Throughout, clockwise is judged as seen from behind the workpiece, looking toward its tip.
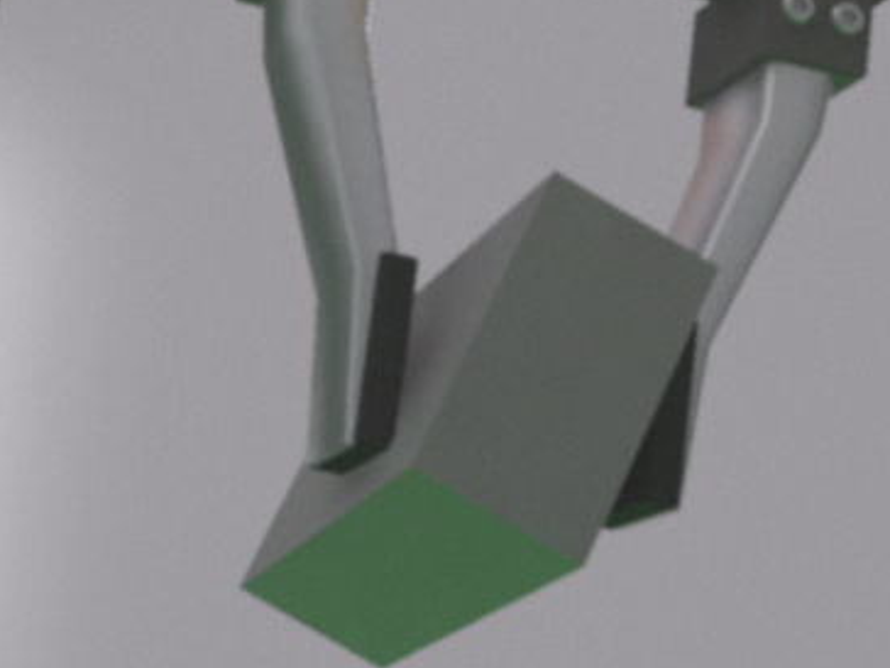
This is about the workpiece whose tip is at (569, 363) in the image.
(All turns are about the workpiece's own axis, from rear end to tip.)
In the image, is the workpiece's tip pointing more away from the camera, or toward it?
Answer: toward
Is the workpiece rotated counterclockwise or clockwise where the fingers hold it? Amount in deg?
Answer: counterclockwise, 19.2°
